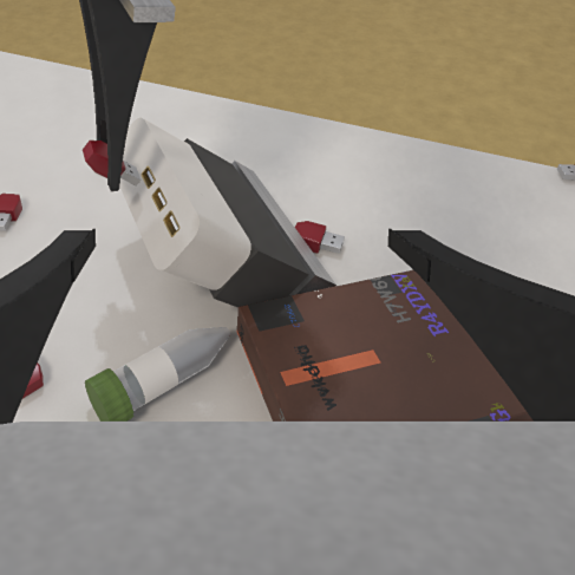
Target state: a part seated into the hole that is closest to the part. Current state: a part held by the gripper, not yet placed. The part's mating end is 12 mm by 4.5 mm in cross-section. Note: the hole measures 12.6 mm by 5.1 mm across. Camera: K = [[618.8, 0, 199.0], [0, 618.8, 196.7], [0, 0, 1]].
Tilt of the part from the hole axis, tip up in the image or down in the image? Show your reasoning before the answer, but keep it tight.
Tip at [136, 176]
30 mm back along its center line: [88, 151]
If it were straight, that would be at [88, 153]
The difference has a component of 2.0 px up in the image
At about 2.07 px/mm, that's 2.0 / 2.07 = 1.0 mm
Its back end leans asin(1.0 / 30) = 2° that way, so its tip points down in the image
Answer: down
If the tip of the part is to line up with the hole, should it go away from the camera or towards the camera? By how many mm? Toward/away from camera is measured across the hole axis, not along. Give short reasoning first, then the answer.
Tip at [136, 176], hole at [148, 177]
Gap along the axis ≈ 7.3 mm
Pushed straight in, it lands at [147, 182]
Its miss has a component of 1.1 px towards the camera
Scale that way ≈ 1.06 px/mm
Offset = 1.1 / 1.06 = 1.0 mm
Answer: 1.0 mm away
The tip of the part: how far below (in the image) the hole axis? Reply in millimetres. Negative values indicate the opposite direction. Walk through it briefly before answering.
Tip at [136, 176], hole at [148, 177]
Gap along the axis ≈ 7.3 mm
Pushed straight in, it lands at [147, 182]
Its miss has a component of 4.7 px down in the image
Scale that way ≈ 1.93 px/mm
Offset = 4.7 / 1.93 = 2.4 mm
Answer: 2.4
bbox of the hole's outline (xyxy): [141, 166, 154, 188]
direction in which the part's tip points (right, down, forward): [0.72, 0.40, 0.57]
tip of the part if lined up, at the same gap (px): [137, 172]
